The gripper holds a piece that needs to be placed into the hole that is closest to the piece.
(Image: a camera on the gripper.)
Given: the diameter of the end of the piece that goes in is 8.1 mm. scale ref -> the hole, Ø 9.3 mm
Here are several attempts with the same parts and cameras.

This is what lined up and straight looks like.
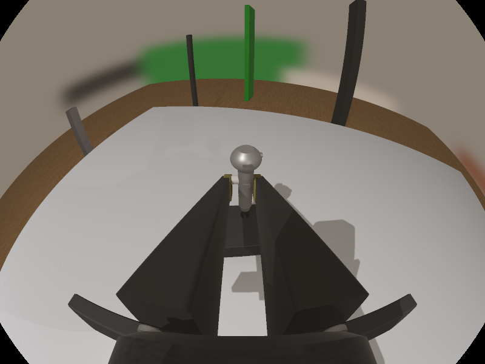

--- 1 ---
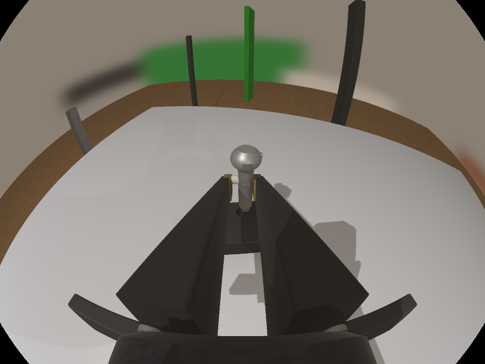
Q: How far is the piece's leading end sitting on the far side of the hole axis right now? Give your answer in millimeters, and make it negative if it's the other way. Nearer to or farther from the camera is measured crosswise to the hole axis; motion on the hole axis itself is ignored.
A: -1.3
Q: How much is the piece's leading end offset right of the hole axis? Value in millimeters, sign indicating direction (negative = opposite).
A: +4.2
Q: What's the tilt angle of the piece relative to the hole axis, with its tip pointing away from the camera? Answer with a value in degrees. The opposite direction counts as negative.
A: 0
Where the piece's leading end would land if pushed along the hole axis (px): [245, 212]
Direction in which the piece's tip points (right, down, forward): [0.00, 0.73, 0.68]

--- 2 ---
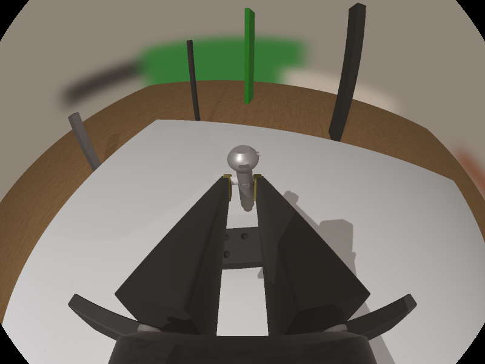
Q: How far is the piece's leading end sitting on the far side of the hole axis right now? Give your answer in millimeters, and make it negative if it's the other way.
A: -3.5
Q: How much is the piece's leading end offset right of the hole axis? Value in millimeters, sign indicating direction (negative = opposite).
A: +2.6
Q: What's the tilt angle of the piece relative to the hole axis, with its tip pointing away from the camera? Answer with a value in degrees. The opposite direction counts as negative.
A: 0
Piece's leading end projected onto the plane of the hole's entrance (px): [246, 238]
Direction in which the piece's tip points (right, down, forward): [0.08, 0.72, 0.69]
